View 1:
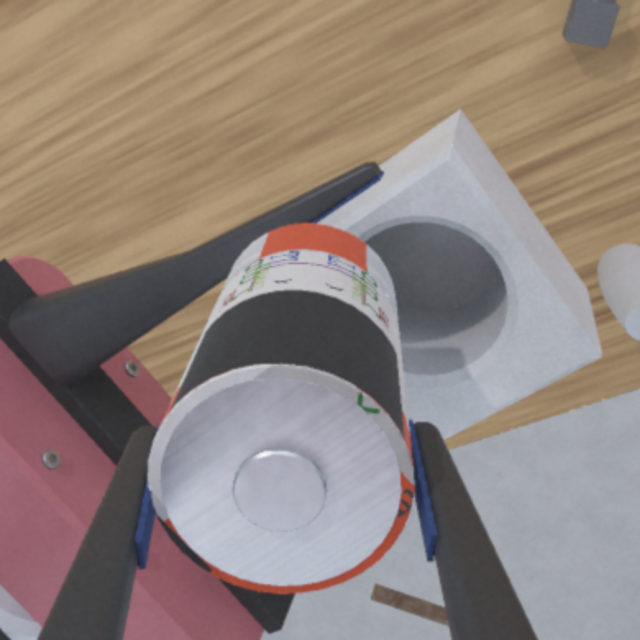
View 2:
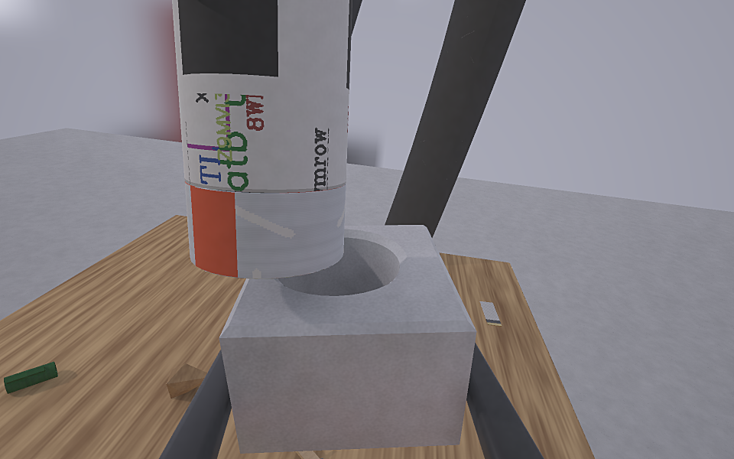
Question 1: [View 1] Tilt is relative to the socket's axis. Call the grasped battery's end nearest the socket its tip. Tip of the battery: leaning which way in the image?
Left
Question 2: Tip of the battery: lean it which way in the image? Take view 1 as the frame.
Right
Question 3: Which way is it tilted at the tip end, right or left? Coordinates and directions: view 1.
left
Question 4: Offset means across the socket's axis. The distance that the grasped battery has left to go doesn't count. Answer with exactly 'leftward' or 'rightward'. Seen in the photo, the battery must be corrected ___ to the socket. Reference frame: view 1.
rightward
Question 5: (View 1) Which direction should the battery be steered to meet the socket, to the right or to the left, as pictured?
It should be steered to the right.
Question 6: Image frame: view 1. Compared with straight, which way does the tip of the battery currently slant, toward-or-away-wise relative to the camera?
Away from the camera
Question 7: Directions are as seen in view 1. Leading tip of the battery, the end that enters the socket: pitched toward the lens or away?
Away
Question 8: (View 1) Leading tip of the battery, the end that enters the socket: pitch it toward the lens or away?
Toward the lens
